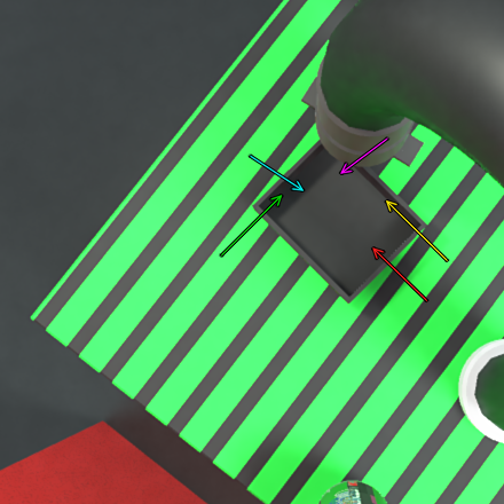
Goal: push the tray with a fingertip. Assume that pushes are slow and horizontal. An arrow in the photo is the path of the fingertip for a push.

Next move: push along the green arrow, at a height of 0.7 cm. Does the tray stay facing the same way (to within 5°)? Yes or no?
No
